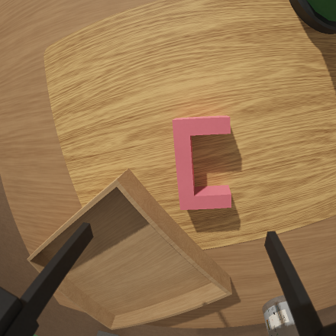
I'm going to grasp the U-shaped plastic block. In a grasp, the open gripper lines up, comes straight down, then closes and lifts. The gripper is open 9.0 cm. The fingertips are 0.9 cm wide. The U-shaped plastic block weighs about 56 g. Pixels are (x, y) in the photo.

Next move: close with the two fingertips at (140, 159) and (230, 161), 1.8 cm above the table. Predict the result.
It's held firmly, and lifts cleanly.
